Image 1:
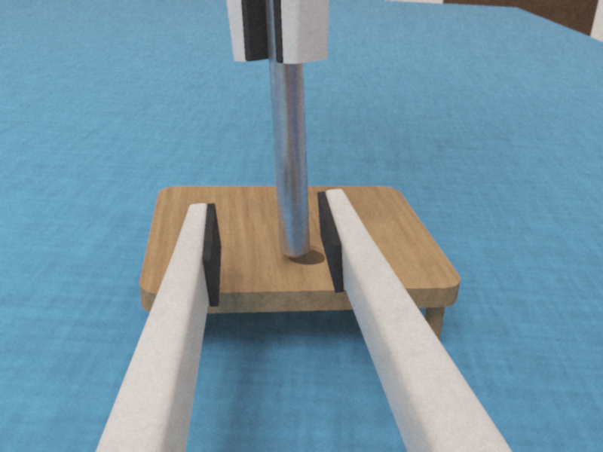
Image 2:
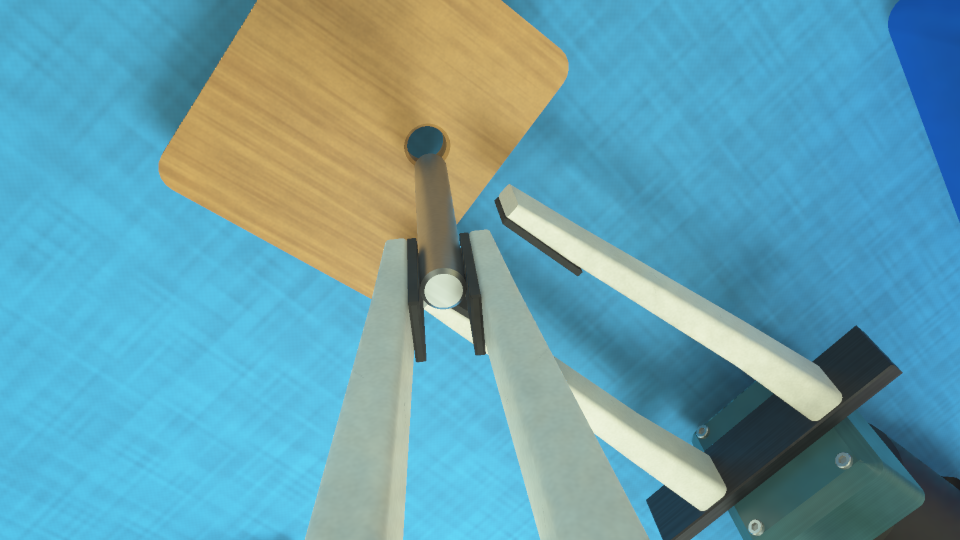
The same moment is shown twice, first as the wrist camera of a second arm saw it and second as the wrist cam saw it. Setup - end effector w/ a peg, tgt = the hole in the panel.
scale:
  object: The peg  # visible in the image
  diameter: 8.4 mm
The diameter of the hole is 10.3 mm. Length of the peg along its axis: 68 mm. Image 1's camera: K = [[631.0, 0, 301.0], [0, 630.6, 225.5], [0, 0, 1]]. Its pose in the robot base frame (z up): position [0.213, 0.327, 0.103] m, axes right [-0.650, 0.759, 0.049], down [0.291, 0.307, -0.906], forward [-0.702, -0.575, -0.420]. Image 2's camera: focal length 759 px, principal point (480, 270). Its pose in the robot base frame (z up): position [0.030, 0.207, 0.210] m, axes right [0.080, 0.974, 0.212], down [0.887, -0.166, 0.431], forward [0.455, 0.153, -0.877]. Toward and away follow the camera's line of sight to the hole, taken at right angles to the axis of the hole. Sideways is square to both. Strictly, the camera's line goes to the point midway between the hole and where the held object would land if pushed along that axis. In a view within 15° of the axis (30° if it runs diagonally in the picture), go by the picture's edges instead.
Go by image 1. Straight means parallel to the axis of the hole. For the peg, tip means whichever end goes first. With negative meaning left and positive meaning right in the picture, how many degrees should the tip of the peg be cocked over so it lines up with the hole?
-5°

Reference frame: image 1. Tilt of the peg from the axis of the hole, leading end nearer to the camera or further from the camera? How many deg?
Nearer, 5°

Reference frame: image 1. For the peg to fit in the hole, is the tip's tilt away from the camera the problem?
No

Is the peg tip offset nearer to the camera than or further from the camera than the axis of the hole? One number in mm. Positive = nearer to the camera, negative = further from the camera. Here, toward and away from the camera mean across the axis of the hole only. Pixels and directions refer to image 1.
3.8
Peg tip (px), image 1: (294, 252)
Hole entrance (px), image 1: (306, 254)
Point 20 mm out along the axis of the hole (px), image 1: (310, 188)
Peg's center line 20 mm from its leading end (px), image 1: (291, 181)
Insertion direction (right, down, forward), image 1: [-0.05, 0.91, 0.42]
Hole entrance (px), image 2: (427, 146)
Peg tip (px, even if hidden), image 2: (430, 168)
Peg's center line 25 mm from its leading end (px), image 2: (434, 203)
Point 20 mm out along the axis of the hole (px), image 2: (440, 171)
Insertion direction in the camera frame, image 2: [-0.21, -0.43, 0.88]
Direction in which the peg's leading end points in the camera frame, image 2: [-0.09, -0.44, 0.89]
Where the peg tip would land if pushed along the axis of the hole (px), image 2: (429, 165)
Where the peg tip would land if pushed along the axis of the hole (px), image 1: (294, 260)
